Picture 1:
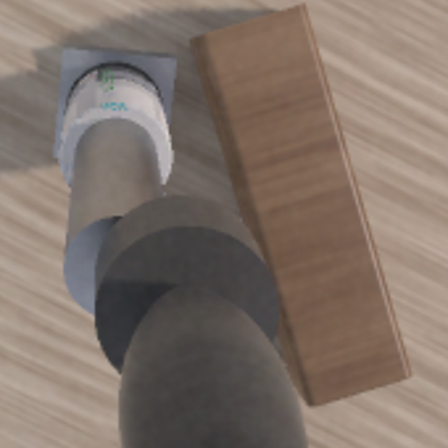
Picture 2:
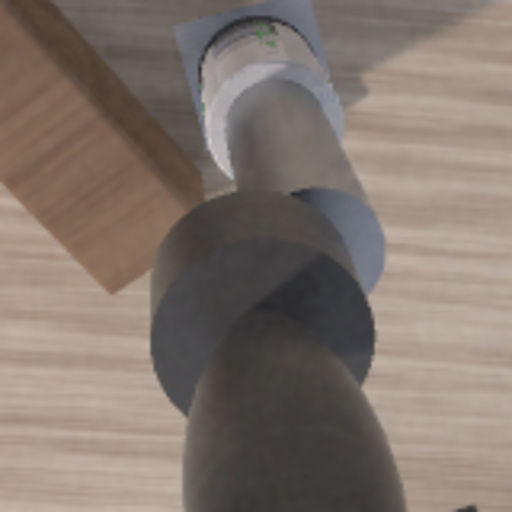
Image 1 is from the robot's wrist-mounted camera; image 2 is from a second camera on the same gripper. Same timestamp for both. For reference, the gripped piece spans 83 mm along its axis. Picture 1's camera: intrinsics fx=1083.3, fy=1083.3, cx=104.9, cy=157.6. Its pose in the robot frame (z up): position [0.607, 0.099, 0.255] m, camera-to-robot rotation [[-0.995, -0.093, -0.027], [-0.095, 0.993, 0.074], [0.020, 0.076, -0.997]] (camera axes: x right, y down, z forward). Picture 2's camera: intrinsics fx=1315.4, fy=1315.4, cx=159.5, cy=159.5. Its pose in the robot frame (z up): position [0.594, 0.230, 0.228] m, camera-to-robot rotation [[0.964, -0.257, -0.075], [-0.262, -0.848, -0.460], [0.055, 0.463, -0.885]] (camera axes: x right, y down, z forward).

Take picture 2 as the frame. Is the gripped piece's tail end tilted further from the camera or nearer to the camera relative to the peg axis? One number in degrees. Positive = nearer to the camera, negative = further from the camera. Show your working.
Leading end at [252, 285]
50 mm back along its center line: [290, 492]
If it were straight, that would be at [285, 471]
The difference has a component of 21.6 px further from the camera
At about 8.96 px/mm, that's 21.6 / 8.96 = 2.4 mm
Its tail end leans asin(2.4 / 50) = 3° that way, so its leading end points nearer to the camera
=> -3

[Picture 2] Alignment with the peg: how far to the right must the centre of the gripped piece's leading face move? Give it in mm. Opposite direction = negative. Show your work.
Leading end at [252, 285], peg at [317, 253]
Gap along the axis ≈ 2.9 mm
Pushed straight on, it lands at [250, 277]
Its miss has a component of 70.2 px to the left
Scale that way ≈ 7.29 px/mm
Offset = 70.2 / 7.29 = 9.6 mm
=> 9.6
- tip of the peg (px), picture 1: [119, 269]
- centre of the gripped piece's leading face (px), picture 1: [178, 275]
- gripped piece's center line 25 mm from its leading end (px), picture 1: [191, 334]
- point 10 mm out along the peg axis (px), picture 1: [120, 293]
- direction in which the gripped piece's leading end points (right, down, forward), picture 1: [-0.01, -0.23, 0.97]
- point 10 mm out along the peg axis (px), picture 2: [325, 280]
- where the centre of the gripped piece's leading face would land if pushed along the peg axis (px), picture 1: [177, 269]
